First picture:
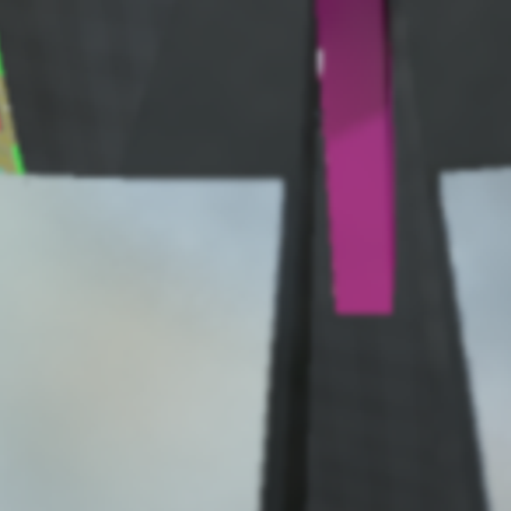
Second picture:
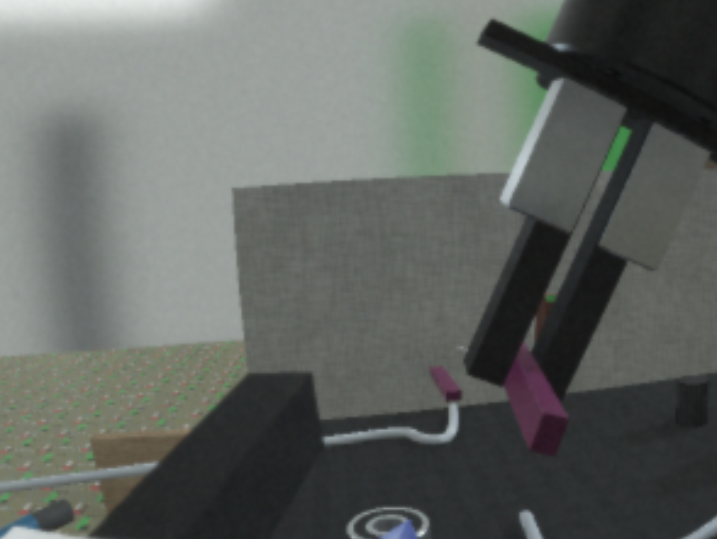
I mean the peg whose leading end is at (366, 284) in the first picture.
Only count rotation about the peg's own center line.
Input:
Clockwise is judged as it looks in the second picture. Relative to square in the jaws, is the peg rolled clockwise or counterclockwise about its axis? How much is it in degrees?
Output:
Counterclockwise, 5.7°
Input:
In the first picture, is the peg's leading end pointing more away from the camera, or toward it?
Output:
Away
